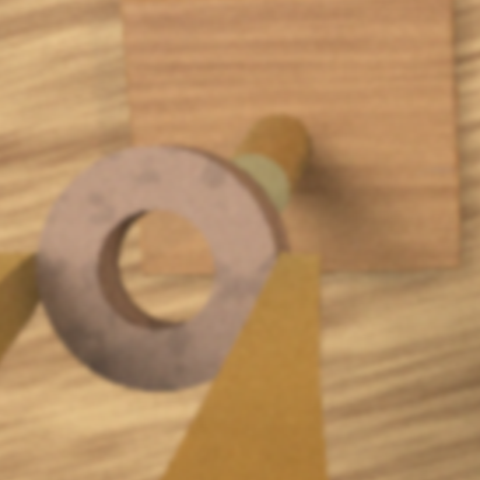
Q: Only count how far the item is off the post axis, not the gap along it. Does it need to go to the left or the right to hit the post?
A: right
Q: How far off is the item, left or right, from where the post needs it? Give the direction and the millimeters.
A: 0.8 mm left
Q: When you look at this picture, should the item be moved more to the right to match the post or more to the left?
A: right
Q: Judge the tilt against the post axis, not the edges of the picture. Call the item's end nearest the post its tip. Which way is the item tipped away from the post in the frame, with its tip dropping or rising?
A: dropping
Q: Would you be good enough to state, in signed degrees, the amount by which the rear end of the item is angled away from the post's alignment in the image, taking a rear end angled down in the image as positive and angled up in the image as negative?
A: -12.0°
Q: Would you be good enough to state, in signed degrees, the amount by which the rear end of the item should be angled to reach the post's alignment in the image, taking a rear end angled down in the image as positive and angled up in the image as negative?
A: +12.0°
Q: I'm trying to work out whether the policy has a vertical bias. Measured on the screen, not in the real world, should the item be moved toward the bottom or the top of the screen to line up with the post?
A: Bottom
